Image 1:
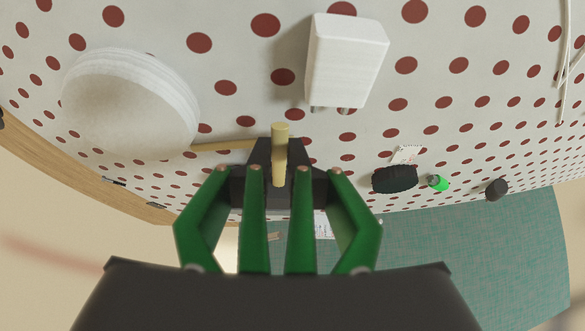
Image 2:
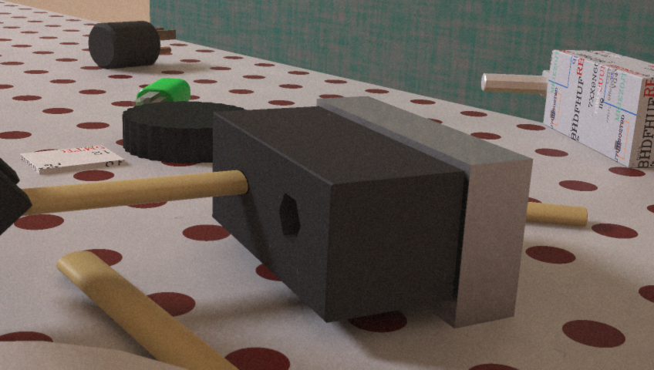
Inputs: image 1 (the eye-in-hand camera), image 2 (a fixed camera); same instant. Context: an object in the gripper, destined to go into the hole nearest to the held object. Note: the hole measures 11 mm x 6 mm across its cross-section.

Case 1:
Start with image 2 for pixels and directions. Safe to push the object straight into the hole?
Yes. It's lined up and straight, so guide it straight in.

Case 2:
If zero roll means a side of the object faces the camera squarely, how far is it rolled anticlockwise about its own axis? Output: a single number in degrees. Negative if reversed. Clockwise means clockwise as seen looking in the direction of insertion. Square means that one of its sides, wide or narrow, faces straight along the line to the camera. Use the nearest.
-18

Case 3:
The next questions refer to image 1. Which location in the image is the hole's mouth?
(278, 184)

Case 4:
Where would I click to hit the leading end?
(278, 184)

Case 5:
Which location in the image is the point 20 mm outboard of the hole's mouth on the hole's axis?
(278, 175)

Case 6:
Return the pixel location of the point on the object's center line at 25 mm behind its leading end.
(278, 172)

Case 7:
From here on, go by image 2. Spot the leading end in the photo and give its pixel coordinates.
(241, 181)

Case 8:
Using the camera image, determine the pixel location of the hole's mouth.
(241, 182)

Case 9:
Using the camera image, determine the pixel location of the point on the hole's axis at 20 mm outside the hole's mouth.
(167, 189)

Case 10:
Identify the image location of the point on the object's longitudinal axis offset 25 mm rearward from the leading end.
(146, 190)

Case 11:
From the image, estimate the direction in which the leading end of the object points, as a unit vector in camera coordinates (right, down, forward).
[0.89, -0.09, 0.44]

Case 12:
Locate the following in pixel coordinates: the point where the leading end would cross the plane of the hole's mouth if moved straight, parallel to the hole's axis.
(241, 181)

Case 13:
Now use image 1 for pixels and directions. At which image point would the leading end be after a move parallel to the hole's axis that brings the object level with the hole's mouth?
(278, 184)
